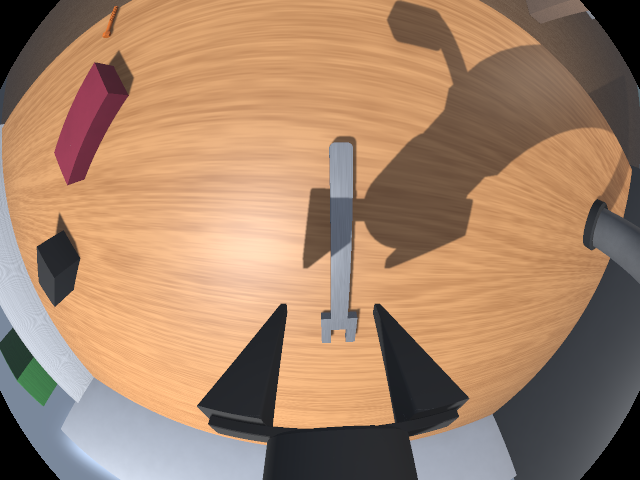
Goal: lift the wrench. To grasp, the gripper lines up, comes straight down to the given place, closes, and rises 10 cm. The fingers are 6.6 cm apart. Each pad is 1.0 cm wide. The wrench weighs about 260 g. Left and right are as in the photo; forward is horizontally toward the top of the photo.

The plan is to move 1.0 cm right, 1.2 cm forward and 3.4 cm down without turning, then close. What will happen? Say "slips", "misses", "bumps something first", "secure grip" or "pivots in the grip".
secure grip

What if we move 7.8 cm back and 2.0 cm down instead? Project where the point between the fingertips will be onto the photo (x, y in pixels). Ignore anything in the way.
[327, 350]

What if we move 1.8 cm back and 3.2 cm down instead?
[328, 299]

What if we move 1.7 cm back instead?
[330, 323]

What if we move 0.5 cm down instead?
[330, 304]

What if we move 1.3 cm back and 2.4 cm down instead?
[329, 301]

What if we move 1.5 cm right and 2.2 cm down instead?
[348, 290]

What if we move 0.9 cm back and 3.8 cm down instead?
[328, 288]
